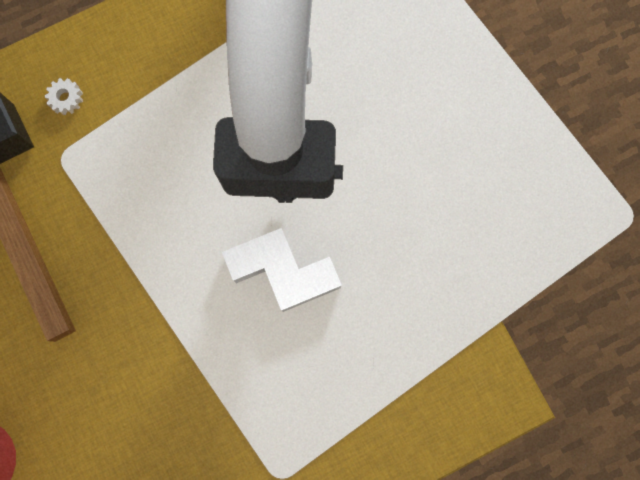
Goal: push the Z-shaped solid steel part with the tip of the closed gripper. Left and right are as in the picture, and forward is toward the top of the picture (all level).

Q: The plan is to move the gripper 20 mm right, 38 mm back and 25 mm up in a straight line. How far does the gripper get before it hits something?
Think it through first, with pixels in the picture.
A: Path of the gripper's tip: (285, 198) to (305, 232)
Height above the table: 13 mm to 37 mm
Nothing is in the way.
Answer: All the way
